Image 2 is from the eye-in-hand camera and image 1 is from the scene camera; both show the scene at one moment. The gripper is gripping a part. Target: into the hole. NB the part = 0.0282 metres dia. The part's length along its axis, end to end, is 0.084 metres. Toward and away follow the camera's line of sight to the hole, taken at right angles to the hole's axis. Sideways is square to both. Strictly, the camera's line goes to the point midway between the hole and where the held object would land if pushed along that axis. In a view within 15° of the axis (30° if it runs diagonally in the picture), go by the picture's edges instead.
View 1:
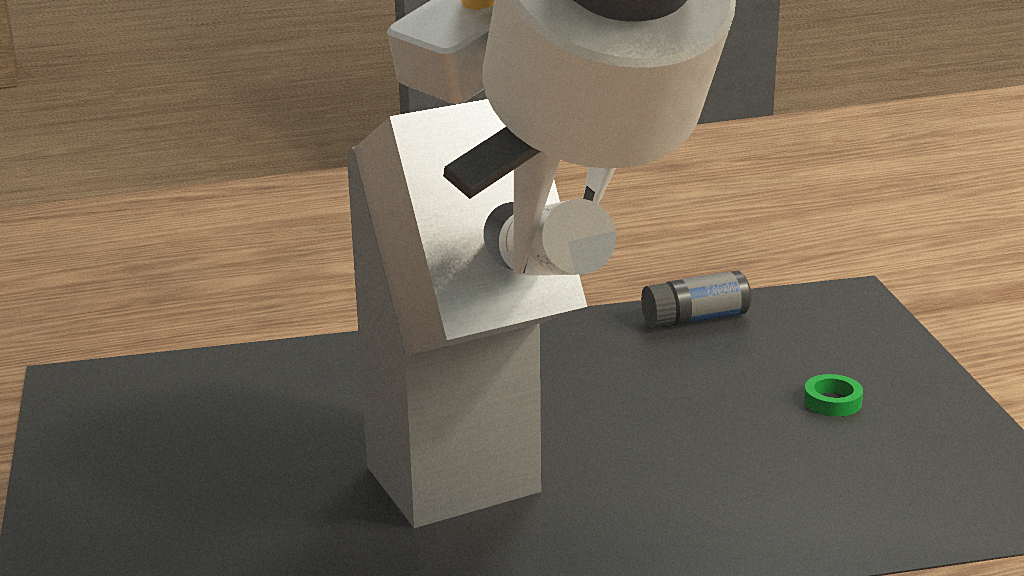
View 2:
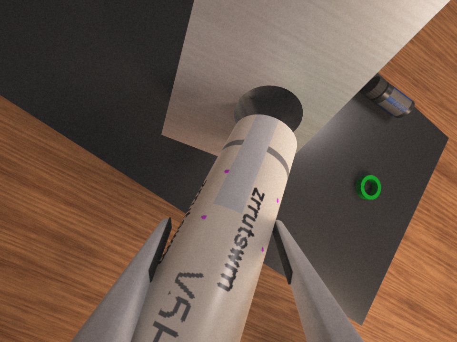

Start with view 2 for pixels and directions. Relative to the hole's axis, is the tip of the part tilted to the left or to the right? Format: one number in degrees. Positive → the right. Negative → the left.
14

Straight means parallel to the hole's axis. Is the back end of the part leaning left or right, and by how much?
Left, 14°

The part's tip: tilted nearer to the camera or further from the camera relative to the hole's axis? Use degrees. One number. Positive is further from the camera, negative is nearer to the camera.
-1

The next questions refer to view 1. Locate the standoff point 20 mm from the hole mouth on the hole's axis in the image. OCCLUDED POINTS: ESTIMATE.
x=533, y=227

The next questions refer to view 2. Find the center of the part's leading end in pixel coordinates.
x=263, y=141

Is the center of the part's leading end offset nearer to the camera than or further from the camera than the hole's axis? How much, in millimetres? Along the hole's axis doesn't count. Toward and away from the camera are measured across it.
further, 5.2 mm

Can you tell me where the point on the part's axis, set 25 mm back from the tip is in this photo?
x=244, y=186

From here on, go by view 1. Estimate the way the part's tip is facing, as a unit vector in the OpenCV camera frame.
[-0.20, 0.00, 0.98]

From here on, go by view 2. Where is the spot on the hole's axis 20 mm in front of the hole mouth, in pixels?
x=265, y=148

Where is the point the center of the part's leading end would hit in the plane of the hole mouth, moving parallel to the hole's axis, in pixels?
x=264, y=125

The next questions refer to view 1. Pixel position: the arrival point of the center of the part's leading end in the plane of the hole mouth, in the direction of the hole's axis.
x=522, y=246

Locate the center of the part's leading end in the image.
x=531, y=242

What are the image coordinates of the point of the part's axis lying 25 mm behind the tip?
x=544, y=240

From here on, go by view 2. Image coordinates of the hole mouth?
x=267, y=116

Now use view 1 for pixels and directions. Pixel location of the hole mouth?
x=516, y=236

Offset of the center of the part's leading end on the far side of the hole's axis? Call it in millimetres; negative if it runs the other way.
0.2
